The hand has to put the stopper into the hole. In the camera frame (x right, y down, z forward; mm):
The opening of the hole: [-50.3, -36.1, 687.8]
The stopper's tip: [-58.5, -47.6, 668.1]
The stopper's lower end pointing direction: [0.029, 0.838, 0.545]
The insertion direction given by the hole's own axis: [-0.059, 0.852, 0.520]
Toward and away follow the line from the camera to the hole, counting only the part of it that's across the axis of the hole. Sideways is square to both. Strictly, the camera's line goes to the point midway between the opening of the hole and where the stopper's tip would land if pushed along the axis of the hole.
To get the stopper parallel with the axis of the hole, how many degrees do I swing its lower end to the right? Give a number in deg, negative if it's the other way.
-5
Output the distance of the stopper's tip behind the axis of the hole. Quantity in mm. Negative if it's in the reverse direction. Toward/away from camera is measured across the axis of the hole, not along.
-10.3
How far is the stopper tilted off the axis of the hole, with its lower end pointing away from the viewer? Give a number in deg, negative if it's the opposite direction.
1
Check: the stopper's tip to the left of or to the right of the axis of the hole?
Left
